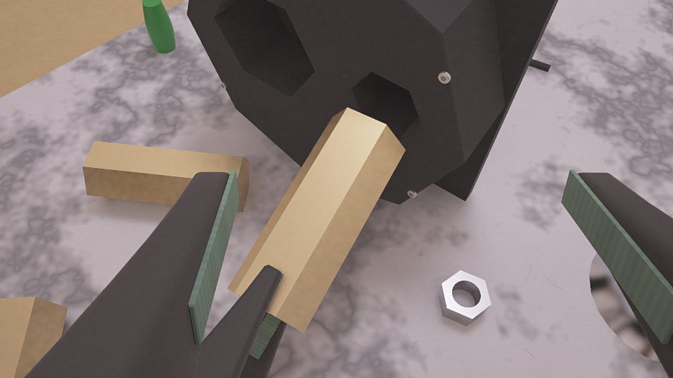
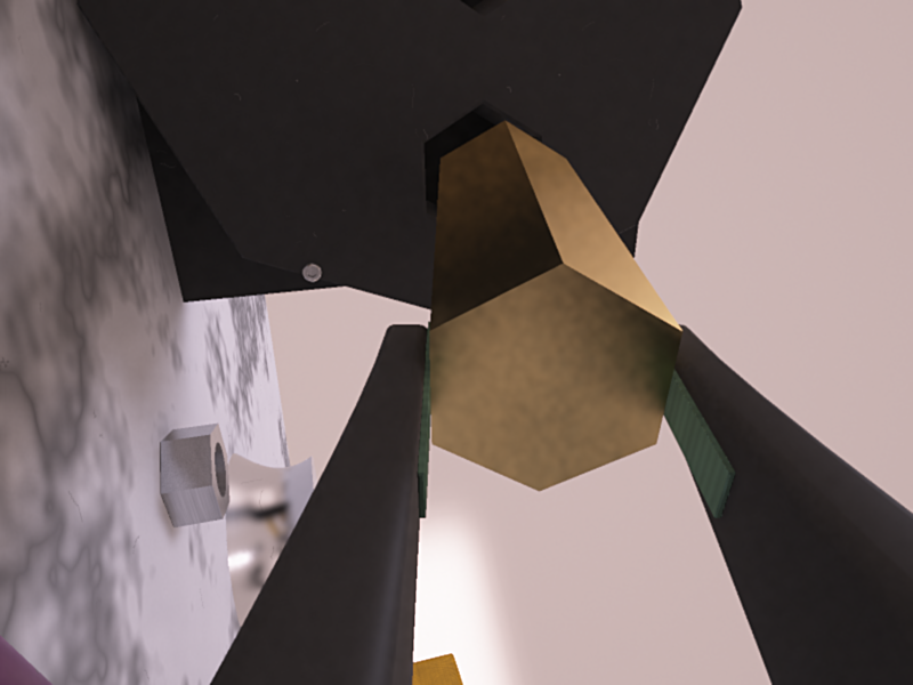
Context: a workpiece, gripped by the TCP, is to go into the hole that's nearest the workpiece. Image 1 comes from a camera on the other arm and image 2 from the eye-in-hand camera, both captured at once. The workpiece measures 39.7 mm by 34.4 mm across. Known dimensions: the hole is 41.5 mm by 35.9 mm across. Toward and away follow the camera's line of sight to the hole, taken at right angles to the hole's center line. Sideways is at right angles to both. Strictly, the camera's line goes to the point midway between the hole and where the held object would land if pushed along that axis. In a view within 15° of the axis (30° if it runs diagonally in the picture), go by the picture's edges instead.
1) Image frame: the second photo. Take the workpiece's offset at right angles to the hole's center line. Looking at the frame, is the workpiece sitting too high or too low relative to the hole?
Too low
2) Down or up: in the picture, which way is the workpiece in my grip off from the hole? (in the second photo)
down
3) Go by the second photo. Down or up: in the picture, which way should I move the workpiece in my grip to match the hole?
up
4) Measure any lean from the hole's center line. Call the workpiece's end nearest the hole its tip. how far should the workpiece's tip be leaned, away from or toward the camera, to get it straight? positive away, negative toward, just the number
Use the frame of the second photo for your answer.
-10°
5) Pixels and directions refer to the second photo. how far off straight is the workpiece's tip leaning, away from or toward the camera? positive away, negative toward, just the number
+10°
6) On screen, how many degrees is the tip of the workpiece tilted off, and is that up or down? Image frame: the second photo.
12°, up
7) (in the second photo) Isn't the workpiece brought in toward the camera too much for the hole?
No
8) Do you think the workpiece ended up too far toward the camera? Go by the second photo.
No
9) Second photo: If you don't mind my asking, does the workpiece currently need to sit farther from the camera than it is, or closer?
closer
